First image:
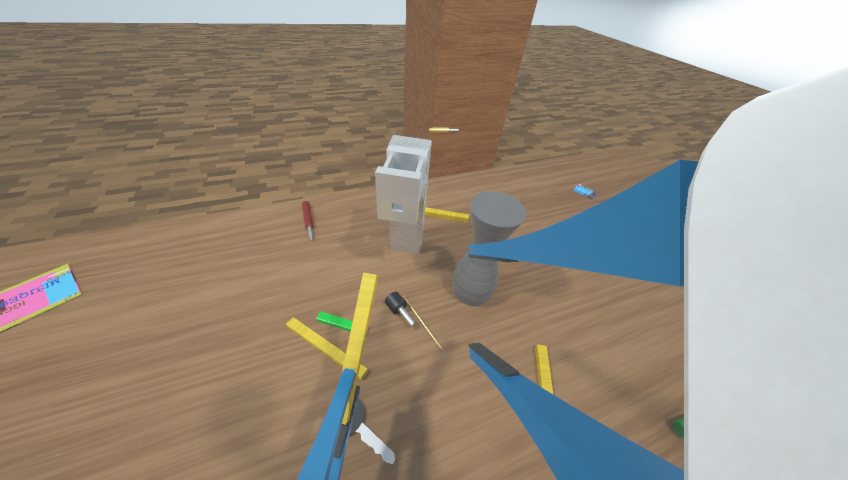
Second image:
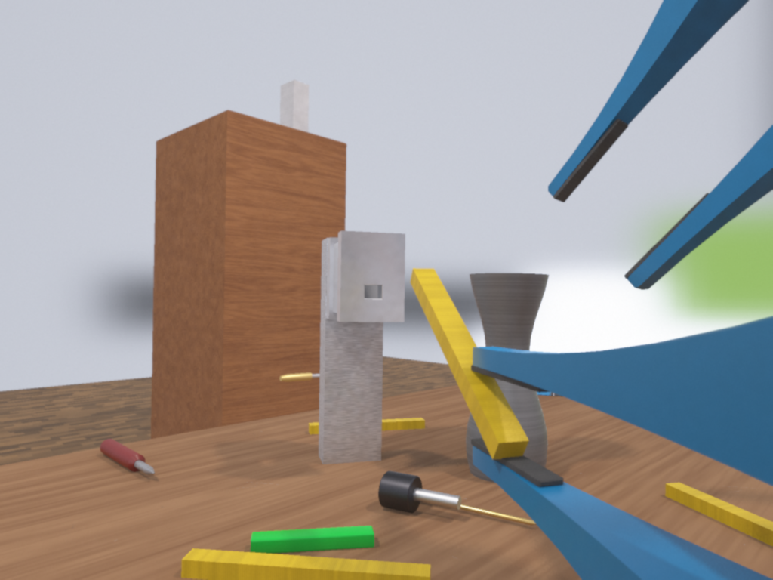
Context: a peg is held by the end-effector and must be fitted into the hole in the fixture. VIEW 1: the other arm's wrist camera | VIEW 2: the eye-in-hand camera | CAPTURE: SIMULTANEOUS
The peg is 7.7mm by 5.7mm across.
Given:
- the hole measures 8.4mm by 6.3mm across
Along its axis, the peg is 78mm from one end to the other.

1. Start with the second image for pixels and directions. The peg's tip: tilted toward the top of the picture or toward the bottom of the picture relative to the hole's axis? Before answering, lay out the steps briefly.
Tip at [422, 275]
50 mm back along its center line: [470, 371]
If it were straight, that would be at [485, 269]
The difference has a component of 103.6 px toward the bottom of the picture
At about 3.75 px/mm, that's 103.6 / 3.75 = 27.6 mm
Its tail end leans asin(27.6 / 50) = 34° that way, so its tip points toward the top of the picture
Answer: up
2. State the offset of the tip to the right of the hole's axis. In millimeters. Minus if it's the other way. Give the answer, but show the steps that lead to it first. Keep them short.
Tip at [422, 275], hole at [373, 291]
Gap along the axis ≈ 68.0 mm
Pushed straight in, it lands at [373, 280]
Its miss has a component of 0.4 px to the right
Scale that way ≈ 2.07 px/mm
Offset = 0.4 / 2.07 = 0.2 mm
Answer: 0.2
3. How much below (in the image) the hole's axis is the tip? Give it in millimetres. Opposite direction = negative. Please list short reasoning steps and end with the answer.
Tip at [422, 275], hole at [373, 291]
Gap along the axis ≈ 68.0 mm
Pushed straight in, it lands at [373, 280]
Its miss has a component of 11.7 px toward the top of the picture
Scale that way ≈ 2.14 px/mm
Offset = 11.7 / 2.14 = 5.5 mm
Answer: -5.5
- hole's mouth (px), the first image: [397, 207]
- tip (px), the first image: [371, 274]
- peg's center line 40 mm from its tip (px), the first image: [355, 346]
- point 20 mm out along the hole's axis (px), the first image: [390, 225]
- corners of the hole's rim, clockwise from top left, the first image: [391, 203], [402, 205], [402, 211], [391, 210]
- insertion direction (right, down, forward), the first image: [0.16, -0.70, 0.70]
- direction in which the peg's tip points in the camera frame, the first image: [0.17, -0.97, 0.19]
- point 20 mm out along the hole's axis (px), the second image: [384, 291]
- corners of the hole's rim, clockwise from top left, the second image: [364, 284], [382, 285], [382, 298], [364, 298]
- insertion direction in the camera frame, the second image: [-0.27, 0.00, 0.96]
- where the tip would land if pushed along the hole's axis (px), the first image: [397, 201]
